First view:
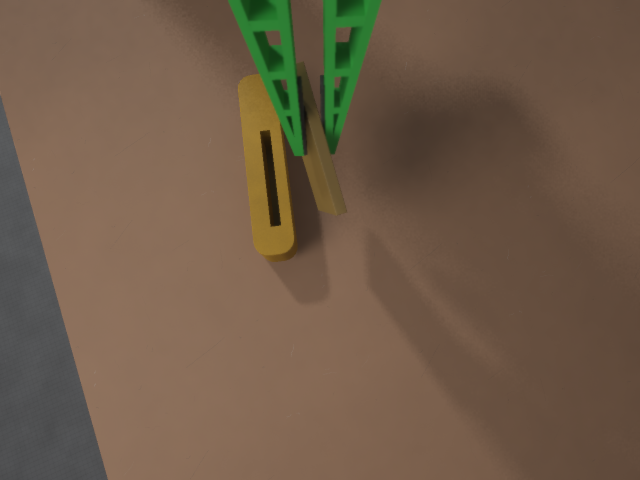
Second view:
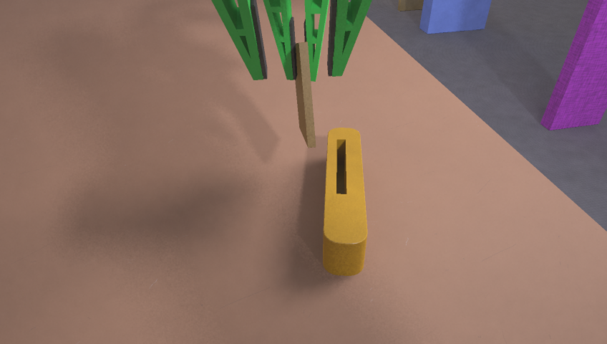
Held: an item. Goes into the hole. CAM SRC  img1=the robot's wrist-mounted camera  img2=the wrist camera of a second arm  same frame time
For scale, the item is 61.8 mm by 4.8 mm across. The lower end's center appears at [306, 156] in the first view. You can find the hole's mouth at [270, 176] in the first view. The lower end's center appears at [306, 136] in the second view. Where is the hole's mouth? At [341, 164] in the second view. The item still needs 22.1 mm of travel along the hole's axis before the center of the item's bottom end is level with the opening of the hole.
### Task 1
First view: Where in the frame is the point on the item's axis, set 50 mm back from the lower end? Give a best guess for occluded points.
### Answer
[317, 143]

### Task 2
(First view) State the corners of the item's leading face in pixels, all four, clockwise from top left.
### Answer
[285, 102], [294, 100], [326, 207], [318, 210]

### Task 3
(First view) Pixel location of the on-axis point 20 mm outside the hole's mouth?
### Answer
[265, 164]

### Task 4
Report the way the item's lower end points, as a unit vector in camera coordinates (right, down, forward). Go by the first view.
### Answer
[-0.13, -0.12, 0.98]

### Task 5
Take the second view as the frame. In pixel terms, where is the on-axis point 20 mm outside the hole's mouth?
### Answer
[342, 139]

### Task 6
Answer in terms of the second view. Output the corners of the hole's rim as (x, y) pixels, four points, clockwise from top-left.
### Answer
[336, 139], [345, 139], [346, 194], [336, 193]

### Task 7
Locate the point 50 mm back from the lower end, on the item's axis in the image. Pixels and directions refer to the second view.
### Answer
[300, 58]

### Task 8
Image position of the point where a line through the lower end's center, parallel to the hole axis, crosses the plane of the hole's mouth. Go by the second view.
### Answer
[307, 163]

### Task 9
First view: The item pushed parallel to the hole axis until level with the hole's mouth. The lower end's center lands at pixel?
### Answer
[307, 171]

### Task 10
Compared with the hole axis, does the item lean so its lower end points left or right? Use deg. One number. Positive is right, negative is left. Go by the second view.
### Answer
+5

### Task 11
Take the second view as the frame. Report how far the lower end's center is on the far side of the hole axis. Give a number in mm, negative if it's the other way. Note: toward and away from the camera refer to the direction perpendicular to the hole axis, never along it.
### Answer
0.0

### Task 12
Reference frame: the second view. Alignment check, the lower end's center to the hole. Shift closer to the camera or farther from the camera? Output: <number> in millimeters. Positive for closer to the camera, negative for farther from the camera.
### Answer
0.0

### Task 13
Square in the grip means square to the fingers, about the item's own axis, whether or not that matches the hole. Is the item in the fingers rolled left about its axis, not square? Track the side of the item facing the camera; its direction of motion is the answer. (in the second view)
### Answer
no

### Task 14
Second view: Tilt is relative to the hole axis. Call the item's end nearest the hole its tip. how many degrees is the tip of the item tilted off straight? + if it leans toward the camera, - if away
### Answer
+19°

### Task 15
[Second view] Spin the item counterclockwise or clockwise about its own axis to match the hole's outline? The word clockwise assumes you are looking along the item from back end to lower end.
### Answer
clockwise

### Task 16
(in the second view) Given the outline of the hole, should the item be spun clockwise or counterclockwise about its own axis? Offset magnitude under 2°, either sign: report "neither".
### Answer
clockwise
